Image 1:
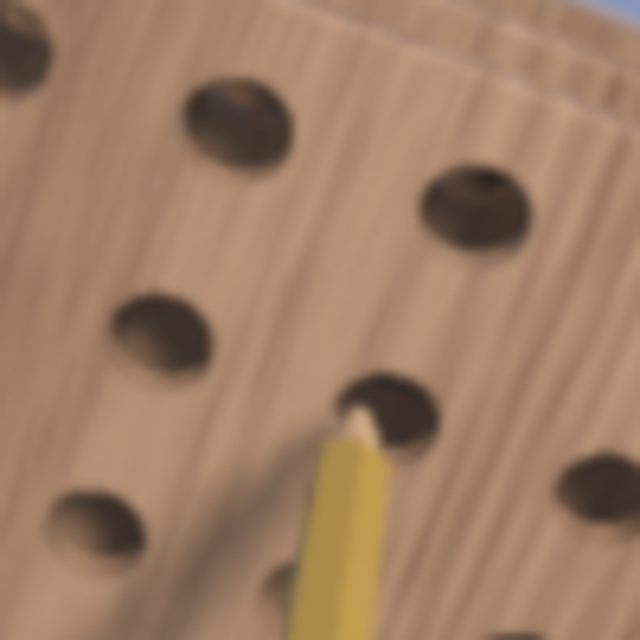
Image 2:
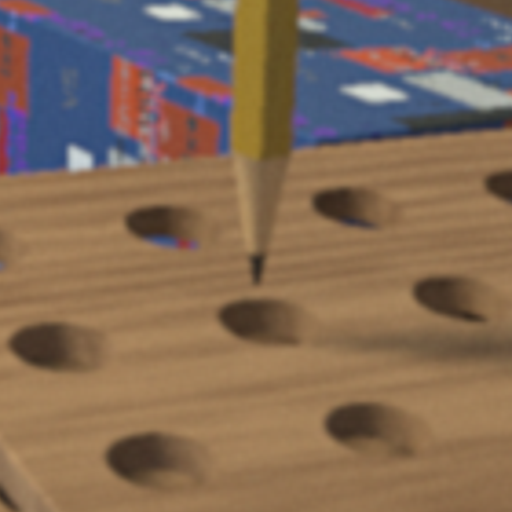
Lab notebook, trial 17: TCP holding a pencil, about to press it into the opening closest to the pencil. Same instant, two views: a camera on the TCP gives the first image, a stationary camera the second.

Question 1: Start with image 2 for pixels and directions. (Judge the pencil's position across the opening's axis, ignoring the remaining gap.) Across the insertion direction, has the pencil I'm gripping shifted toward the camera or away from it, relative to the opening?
It has shifted toward the camera.
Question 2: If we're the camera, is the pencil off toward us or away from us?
toward us
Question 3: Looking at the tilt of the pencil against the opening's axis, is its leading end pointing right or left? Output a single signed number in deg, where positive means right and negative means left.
4.6
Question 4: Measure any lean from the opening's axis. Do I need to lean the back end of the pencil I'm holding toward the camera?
No.
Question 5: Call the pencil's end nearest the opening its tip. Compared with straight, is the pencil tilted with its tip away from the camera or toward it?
It's tilted with its tip away from the camera.
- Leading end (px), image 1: (360, 404)
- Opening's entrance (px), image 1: (386, 421)
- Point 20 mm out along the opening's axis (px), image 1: (373, 516)
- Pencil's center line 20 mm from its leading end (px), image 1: (348, 483)
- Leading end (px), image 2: (256, 283)
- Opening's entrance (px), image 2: (269, 321)
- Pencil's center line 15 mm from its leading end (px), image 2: (261, 164)
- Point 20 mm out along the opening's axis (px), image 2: (291, 163)
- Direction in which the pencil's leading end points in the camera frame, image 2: [-0.05, 0.87, 0.49]
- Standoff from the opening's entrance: 7.5 mm
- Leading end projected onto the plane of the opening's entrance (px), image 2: (248, 342)
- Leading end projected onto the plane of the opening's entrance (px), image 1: (365, 371)
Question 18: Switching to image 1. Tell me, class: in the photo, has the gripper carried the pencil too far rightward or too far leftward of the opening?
It has carried it too far leftward.
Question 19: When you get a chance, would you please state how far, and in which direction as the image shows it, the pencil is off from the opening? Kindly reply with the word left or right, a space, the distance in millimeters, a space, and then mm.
left 3.0 mm
